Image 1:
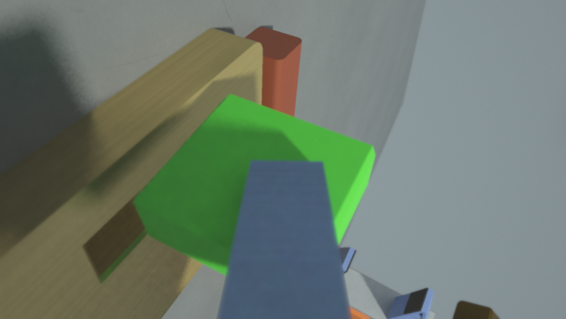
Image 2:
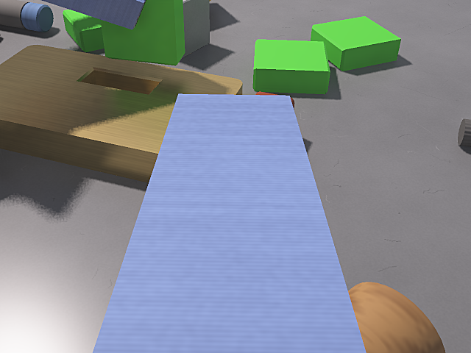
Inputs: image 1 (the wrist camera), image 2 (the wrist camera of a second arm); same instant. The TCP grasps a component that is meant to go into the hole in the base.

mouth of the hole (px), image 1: [150, 207]
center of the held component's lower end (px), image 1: [187, 159]
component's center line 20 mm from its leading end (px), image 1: [266, 193]
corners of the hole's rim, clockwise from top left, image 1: [87, 245], [191, 144], [195, 179], [103, 278]
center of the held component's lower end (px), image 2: [145, 57]
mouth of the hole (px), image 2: [119, 80]
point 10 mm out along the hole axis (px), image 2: [117, 60]
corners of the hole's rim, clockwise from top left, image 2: [79, 80], [93, 68], [160, 80], [147, 93]
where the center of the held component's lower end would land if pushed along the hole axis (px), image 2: [147, 70]
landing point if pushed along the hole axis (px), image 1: [162, 148]

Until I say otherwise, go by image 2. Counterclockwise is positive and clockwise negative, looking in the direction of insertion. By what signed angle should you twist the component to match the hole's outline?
-7°

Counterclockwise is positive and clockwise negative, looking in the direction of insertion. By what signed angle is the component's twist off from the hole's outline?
+7°

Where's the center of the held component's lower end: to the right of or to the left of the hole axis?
right

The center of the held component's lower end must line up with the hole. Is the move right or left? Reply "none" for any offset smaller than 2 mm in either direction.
left

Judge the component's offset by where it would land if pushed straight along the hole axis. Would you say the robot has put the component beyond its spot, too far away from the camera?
Yes

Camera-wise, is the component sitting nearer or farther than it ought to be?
farther
